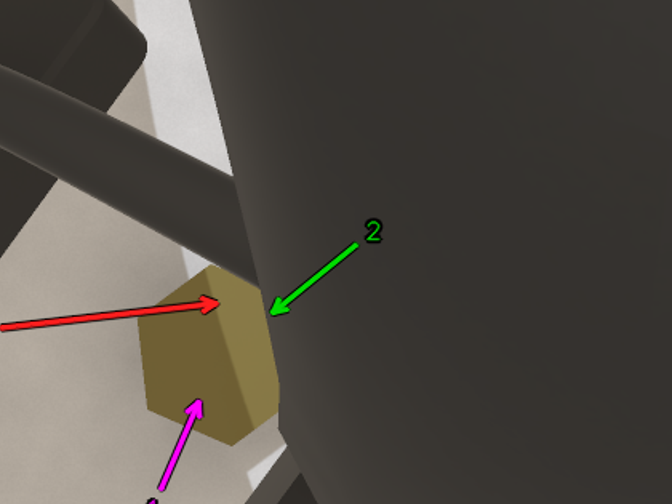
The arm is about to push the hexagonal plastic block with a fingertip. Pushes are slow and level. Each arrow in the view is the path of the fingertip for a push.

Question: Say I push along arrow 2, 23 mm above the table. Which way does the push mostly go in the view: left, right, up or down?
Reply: left

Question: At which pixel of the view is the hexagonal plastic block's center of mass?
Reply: (221, 355)

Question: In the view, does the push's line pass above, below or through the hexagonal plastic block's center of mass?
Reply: Through it

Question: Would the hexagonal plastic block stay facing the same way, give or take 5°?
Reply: Yes
